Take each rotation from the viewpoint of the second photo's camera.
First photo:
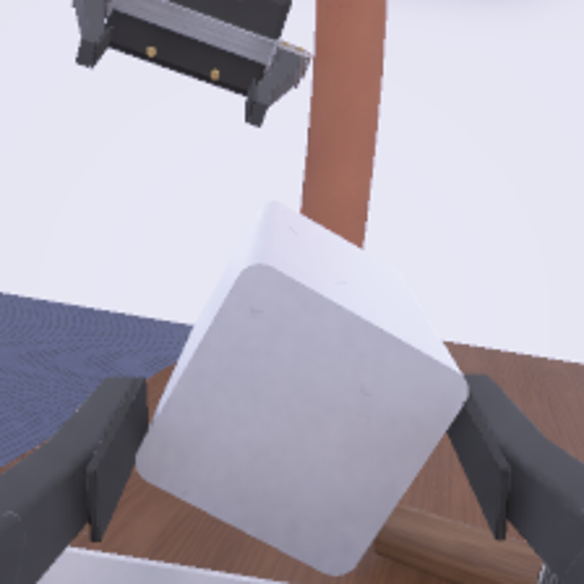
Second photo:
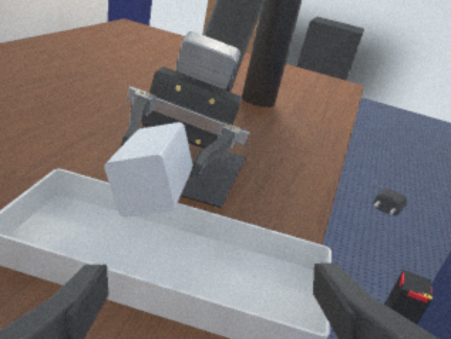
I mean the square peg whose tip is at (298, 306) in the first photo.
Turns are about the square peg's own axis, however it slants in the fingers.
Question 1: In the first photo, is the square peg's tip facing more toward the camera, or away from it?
Away
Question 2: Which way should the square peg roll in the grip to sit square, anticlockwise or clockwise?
Clockwise
